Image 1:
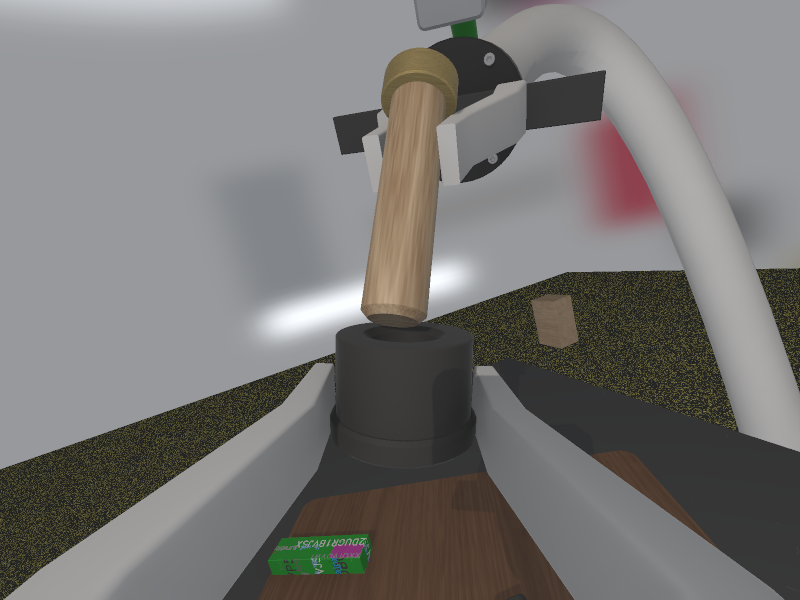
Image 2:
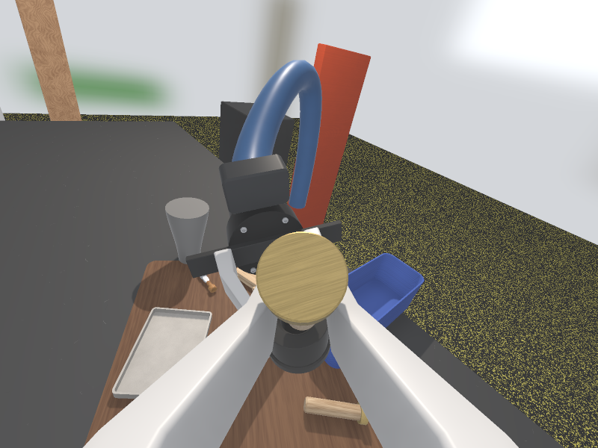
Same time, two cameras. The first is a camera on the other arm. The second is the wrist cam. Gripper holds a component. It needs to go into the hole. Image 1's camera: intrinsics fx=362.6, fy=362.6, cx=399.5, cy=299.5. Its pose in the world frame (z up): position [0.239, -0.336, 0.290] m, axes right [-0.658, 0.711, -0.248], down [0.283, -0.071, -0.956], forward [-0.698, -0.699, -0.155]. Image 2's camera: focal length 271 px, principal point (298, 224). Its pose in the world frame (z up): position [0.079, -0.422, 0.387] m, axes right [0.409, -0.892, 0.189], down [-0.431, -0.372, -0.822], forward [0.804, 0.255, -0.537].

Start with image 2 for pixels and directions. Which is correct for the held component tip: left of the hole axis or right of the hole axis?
Right
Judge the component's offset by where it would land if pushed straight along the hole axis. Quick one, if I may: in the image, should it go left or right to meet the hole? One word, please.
left
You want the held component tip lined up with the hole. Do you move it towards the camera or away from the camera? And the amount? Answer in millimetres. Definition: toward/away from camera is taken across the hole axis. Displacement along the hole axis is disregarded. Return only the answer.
0.0 mm
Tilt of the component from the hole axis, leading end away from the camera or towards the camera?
Away
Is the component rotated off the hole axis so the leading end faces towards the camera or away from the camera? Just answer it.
Away
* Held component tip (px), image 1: (392, 320)
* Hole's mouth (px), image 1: (404, 332)
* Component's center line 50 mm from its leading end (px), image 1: (411, 161)
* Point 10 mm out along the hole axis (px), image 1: (404, 294)
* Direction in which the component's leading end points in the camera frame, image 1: [-0.11, 0.95, -0.30]
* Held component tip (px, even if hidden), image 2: (301, 313)
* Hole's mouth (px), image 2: (296, 316)
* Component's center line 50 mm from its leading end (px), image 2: (302, 295)
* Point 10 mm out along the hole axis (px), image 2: (295, 306)
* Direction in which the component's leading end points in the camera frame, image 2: [0.01, 0.43, 0.90]
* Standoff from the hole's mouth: 2.9 mm
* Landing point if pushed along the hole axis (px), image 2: (302, 316)
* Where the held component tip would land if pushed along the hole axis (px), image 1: (392, 332)
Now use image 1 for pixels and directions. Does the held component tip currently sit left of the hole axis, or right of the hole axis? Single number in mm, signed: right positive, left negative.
-3.0
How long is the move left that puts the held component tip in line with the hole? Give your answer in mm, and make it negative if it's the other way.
-3.0
